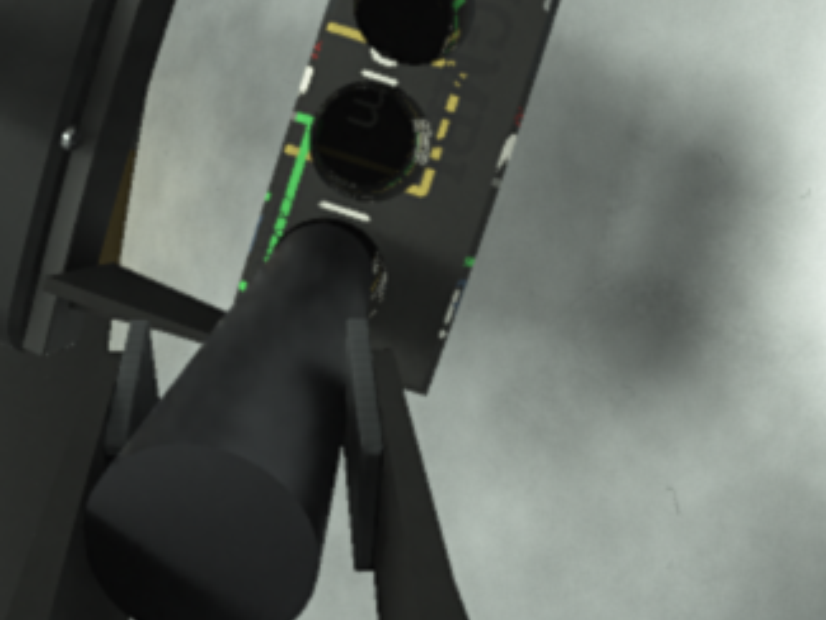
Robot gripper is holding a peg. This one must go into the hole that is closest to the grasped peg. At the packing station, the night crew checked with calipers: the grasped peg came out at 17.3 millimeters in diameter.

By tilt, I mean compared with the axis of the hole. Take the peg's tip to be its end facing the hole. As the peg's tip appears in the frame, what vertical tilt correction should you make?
Tip tilted down
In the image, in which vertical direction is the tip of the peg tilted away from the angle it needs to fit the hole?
Up
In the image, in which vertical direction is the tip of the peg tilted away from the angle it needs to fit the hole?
Up
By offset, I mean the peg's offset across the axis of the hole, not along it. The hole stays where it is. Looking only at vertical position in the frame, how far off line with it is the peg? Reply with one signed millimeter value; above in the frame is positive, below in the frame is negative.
+2.5 mm
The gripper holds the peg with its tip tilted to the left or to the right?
The tip is tilted to the right.
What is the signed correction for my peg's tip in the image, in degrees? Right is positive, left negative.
-4°
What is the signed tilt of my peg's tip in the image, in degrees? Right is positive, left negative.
4°
